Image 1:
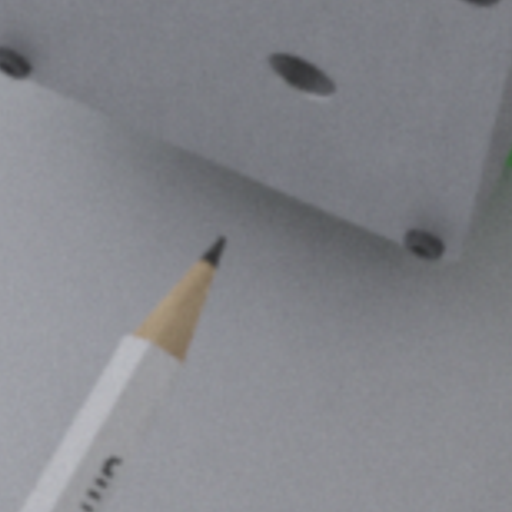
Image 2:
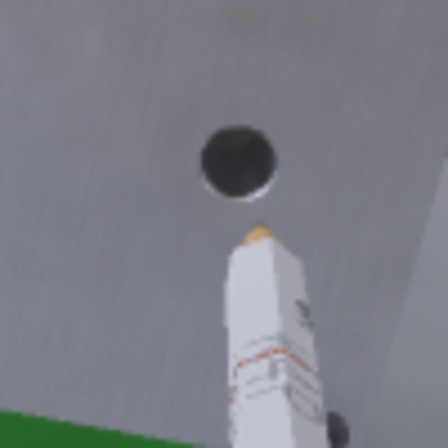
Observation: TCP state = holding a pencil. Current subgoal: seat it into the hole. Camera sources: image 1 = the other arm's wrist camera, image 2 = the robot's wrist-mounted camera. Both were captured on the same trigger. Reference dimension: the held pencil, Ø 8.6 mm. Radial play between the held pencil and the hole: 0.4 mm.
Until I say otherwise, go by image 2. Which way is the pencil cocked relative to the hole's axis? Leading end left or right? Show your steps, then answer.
Leading end at [258, 225]
50 mm back along its center line: [274, 394]
If it were straight, that would be at [300, 400]
The difference has a component of 23.4 px left
At about 10.93 px/mm, that's 23.4 / 10.93 = 2.1 mm
Its back end leans asin(2.1 / 50) = 2° that way, so its leading end points right
So: Right
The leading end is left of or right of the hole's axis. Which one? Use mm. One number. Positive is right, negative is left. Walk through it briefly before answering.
Leading end at [258, 225], hole at [238, 163]
Gap along the axis ≈ 24.0 mm
Pushed straight in, it lands at [244, 165]
Its miss has a component of 5.2 px right
Scale that way ≈ 7.86 px/mm
Offset = 5.2 / 7.86 = 0.7 mm
So: 0.7
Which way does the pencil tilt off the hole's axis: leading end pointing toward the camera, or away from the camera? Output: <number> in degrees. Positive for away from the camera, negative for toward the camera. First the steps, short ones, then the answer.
If it were straight, the pencil would be seen about 19° from end-on
It's seen about 18° from end-on
Its back end leans 19 - 18 = 1° toward the camera, so its leading end points away from the camera
So: 1
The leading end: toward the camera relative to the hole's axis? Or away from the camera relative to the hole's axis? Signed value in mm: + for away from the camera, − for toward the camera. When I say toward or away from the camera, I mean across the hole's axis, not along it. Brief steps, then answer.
Image 2: leading end at [258, 225], hole at [238, 163]
Image 1: leading end at [223, 238], hole at [300, 77]
Let g be the gap along the axis, d the offset away from image 2's camera, and s the offset to the right in image 2
s ≈ 0.7 mm
In image 2 it looks 7.5 mm out along the axis: 0.3 g + 0.96 d = 7.5
In image 1 it looks 21.8 mm out along the axis: 0.91 g + 0.32 d - 0.26 s = 21.8
Solving: g = 24.1 mm, d = 0.3 mm
So: 0.3
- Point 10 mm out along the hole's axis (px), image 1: [266, 142]
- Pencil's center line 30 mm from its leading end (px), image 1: [101, 444]
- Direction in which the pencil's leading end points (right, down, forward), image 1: [0.47, -0.85, 0.26]
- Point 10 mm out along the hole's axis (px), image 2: [244, 187]
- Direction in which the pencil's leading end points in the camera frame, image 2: [-0.03, -0.40, 0.92]
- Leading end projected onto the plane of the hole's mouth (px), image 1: [306, 79]
